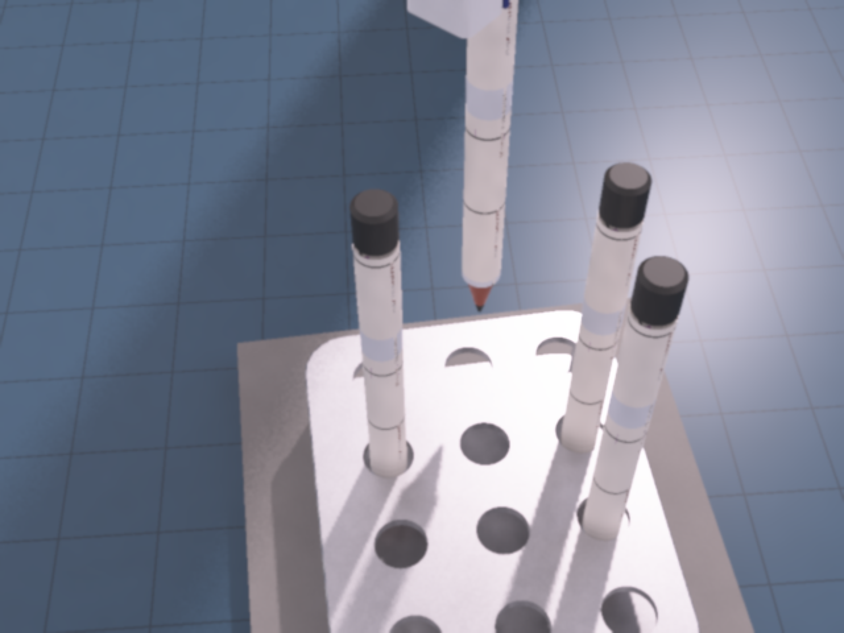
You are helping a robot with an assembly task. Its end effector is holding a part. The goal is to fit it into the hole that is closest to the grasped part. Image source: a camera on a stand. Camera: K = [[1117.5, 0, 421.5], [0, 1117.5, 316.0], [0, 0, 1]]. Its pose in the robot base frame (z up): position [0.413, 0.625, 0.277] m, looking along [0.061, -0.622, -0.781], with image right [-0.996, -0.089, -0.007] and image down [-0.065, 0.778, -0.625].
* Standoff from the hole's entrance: 24 mm
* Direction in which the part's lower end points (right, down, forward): [0.01, 0.62, 0.78]
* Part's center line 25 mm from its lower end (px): (482, 243)
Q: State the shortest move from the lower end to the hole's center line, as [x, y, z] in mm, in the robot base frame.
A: [2.1, -0.5, 0.0]
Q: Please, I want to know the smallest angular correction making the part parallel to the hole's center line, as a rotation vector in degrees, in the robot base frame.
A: [0, 0, 0]
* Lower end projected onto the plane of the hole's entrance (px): (476, 368)
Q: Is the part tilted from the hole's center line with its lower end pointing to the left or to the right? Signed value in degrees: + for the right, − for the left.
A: 0.3
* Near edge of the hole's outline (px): (467, 385)
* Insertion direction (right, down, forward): [0.01, 0.62, 0.78]
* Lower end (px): (479, 310)
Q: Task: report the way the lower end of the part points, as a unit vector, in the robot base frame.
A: [-0.01, 0.00, -1.00]
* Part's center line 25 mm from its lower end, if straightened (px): (483, 243)
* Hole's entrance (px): (468, 365)
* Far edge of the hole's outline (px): (469, 346)
